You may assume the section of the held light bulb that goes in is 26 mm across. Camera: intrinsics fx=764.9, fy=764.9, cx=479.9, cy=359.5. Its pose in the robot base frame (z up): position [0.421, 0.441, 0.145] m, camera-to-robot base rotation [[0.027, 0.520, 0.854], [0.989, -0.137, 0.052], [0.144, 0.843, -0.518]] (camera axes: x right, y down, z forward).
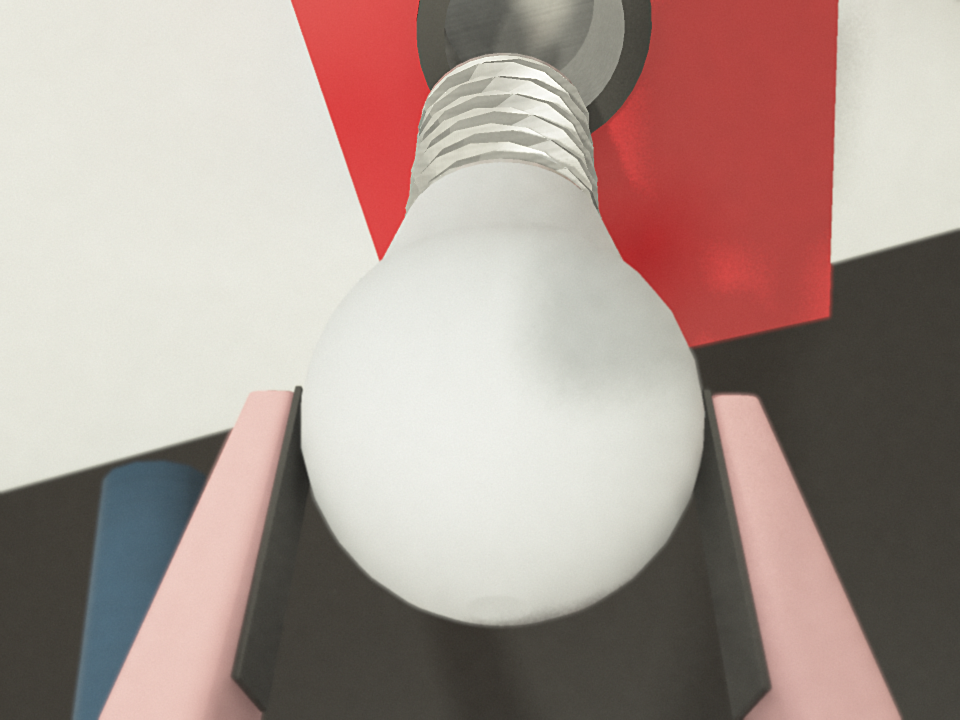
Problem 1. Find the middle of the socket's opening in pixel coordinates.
(534, 36)

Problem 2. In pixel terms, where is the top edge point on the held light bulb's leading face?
(505, 55)

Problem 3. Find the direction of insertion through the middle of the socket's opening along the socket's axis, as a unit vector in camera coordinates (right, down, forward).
[-0.05, -0.55, 0.83]

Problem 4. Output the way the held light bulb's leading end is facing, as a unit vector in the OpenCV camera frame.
[0.02, -0.77, 0.63]

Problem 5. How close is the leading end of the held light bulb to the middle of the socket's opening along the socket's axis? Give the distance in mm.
Unclear from nearly end-on: roughly 0 to 10 mm. A side view would help.

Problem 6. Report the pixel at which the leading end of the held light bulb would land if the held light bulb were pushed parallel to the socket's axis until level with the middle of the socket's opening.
(500, 114)

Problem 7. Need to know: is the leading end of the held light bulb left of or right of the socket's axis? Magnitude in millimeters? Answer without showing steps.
Left, 5 mm

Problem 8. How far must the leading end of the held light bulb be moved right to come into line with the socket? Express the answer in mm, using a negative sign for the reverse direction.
5

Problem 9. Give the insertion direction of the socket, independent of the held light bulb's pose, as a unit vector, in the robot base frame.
[0.42, 0.07, -0.90]

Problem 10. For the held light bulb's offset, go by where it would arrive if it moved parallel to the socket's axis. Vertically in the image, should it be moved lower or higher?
Higher

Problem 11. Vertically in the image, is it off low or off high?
Low

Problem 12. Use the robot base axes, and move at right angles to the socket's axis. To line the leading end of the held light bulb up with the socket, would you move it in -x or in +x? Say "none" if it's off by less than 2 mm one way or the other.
-x

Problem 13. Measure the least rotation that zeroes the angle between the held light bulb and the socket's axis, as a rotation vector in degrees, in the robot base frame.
[-5, -17, -3]

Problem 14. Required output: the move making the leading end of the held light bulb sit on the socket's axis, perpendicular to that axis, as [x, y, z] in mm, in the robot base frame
[-10.2, 6.0, -4.3]

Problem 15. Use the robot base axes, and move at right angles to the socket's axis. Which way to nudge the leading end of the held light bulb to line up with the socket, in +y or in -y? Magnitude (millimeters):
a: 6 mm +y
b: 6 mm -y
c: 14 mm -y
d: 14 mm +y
a

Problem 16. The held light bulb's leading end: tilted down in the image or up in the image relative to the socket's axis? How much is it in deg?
Up, 17 degrees

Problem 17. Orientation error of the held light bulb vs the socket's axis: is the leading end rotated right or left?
Right

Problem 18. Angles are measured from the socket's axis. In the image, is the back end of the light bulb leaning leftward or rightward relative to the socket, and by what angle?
Leftward, 4°
